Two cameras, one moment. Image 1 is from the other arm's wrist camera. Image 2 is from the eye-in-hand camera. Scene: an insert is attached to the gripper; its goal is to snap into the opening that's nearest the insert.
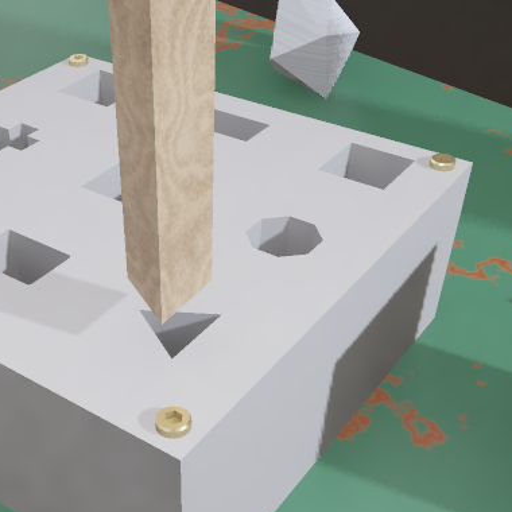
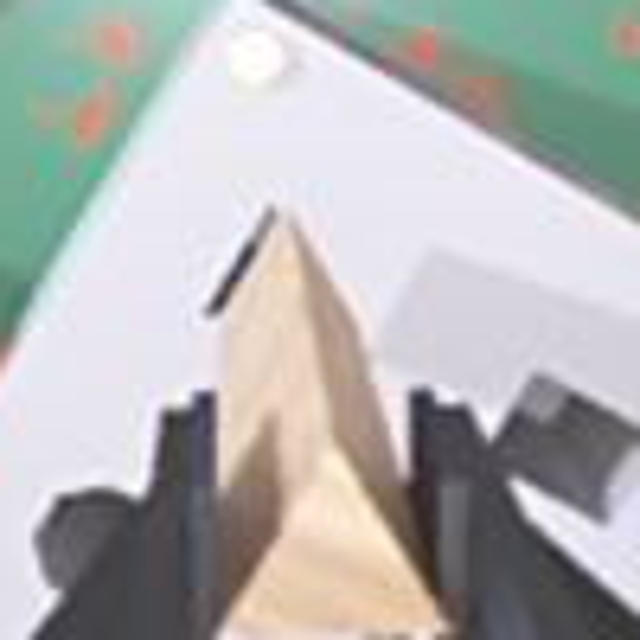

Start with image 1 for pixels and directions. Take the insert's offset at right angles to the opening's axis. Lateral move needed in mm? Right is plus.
1.8 mm
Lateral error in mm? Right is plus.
-1.8 mm
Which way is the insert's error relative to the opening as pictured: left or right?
Left
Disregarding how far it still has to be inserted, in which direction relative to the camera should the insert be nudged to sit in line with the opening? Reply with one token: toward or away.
away
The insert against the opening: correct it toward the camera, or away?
away
